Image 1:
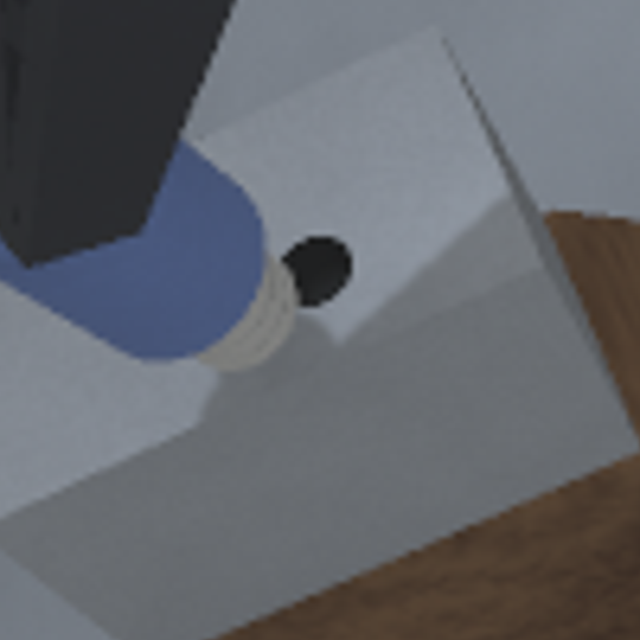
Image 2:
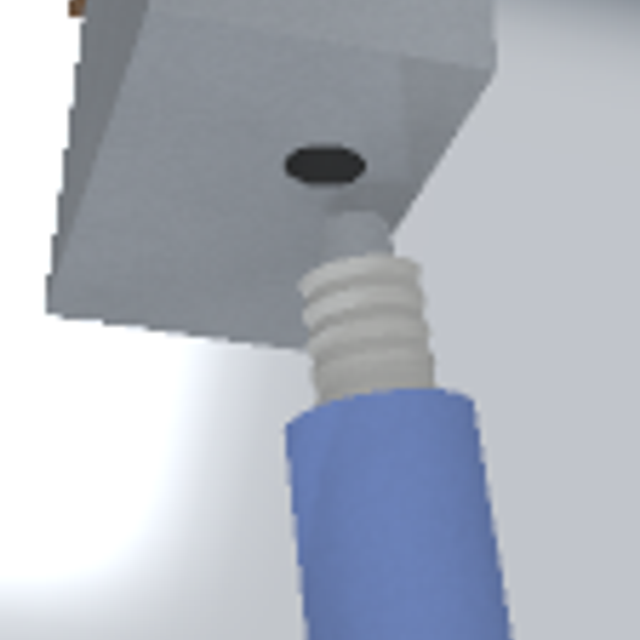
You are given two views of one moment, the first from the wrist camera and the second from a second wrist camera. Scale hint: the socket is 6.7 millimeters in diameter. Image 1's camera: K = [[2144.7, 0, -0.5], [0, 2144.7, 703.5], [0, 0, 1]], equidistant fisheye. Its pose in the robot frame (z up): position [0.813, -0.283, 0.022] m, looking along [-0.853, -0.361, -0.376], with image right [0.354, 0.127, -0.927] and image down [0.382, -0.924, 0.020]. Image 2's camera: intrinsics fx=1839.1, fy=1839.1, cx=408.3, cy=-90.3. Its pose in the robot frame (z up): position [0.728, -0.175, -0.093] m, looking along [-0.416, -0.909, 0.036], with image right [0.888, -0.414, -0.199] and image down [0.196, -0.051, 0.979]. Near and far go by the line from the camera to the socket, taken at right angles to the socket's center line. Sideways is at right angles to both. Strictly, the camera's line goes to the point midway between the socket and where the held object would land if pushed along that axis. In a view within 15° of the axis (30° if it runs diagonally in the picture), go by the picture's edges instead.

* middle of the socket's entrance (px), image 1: (314, 271)
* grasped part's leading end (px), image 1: (262, 326)
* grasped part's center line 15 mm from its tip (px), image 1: (181, 269)
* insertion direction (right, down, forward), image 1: [0.48, 0.31, 0.82]
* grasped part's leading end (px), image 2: (353, 221)
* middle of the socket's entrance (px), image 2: (324, 166)
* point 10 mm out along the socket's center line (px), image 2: (321, 277)
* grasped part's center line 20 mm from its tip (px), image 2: (385, 462)
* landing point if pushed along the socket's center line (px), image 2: (353, 203)
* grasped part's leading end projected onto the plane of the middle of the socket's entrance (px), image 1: (270, 336)
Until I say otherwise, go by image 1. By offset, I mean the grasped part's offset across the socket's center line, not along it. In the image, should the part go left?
No
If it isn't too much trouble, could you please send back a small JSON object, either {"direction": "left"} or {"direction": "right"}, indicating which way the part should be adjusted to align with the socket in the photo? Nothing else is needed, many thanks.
{"direction": "right"}
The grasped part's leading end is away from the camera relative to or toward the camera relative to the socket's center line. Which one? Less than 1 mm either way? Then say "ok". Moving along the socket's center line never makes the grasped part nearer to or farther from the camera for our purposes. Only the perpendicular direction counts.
toward
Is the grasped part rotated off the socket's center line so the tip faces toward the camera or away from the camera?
away
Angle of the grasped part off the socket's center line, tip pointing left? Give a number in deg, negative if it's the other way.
-7
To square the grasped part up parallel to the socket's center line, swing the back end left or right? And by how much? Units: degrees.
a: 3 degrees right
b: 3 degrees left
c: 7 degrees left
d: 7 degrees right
d
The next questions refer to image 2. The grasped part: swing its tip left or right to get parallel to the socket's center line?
right
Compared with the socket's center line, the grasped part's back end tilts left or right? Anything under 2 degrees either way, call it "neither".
right
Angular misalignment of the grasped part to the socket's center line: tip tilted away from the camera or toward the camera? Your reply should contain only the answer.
toward
